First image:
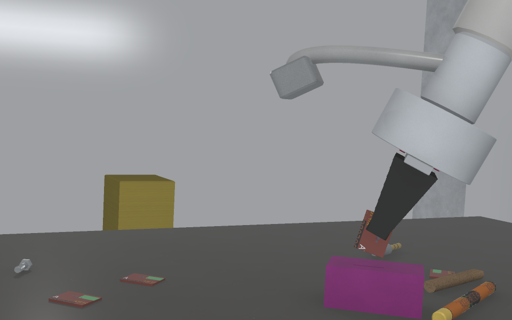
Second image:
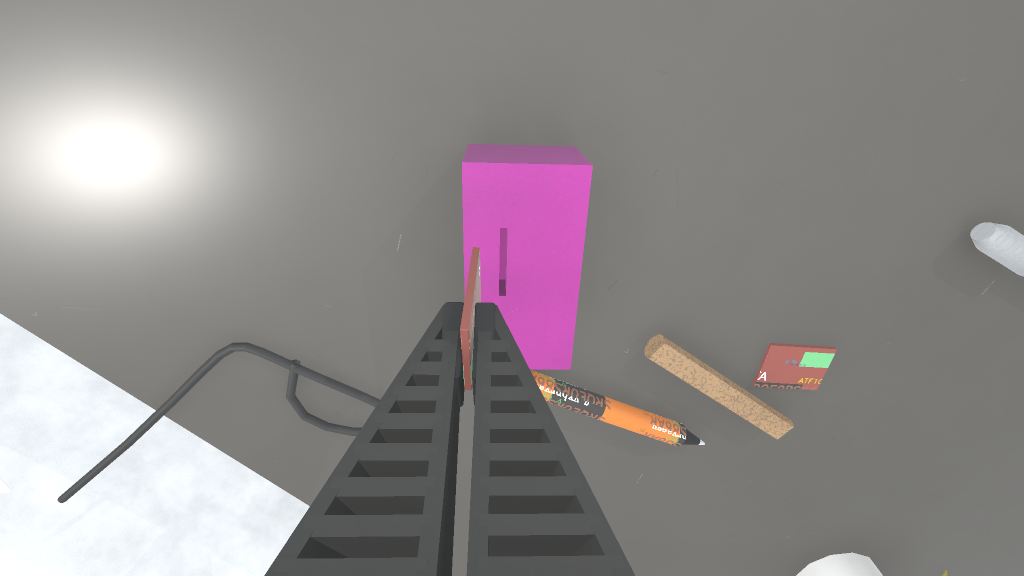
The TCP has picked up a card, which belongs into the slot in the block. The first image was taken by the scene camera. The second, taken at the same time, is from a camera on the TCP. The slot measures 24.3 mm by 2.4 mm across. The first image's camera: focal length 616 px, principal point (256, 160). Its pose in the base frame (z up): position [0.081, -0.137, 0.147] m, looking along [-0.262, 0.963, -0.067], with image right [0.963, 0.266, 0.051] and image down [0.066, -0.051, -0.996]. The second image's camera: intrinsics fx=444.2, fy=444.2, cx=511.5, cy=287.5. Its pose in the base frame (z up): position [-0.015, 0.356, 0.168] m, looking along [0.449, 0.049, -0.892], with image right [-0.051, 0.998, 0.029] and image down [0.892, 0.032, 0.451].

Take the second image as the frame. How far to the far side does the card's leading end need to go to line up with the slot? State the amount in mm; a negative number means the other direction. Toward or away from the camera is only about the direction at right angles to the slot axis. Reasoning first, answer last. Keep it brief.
The second image: leading end at (477, 278), slot at (503, 263)
The first image: leading end at (368, 252), slot at (368, 266)
Let g be the gap along the axis, d the offset away from the second image's camera, and s the offset to the right in the second image
s ≈ -8.0 mm
In the second image it looks 4.4 mm out along the axis: 0.4 g + 0.91 d + 0.06 s = 4.4
In the first image it looks 10.8 mm out along the axis: 0.97 g - 0.02 d + 0.22 s = 10.8
Solving: g = 12.9 mm, d = -0.3 mm
Answer: 0.3
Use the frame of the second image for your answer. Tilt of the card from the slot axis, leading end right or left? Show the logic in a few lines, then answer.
Leading end at (477, 278)
30 mm back along its center line: (467, 356)
If it were straight, that would be at (472, 331)
The difference has a component of 4.9 px left
At about 4.04 px/mm, that's 4.9 / 4.04 = 1.2 mm
Its back end leans asin(1.2 / 30) = 2° that way, so its leading end points right
Answer: Right
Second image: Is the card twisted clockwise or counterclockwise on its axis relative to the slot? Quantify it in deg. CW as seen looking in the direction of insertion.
0°
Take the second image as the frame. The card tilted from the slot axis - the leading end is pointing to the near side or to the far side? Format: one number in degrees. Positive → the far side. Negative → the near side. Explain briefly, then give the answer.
Leading end at (477, 278)
30 mm back along its center line: (467, 356)
If it were straight, that would be at (472, 331)
The difference has a component of 26.7 px to the far side
At about 3.37 px/mm, that's 26.7 / 3.37 = 7.9 mm
Its back end leans asin(7.9 / 30) = 15° that way, so its leading end points to the near side
Answer: -15
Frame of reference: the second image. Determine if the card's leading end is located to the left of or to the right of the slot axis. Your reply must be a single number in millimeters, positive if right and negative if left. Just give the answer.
-8.0
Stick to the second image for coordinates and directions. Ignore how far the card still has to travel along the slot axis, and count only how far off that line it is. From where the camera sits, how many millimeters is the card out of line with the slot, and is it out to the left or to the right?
8.0 mm, to the left
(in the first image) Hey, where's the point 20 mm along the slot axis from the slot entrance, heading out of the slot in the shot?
(370, 241)
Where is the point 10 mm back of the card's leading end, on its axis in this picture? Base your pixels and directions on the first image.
(372, 240)
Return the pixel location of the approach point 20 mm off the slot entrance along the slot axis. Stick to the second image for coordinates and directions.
(503, 290)
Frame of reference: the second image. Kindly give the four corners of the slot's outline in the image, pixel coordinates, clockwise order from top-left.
(500, 228), (507, 228), (505, 295), (498, 295)
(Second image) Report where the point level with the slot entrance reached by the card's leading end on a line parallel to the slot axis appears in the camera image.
(478, 261)
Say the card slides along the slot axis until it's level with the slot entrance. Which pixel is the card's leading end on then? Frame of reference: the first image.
(367, 268)
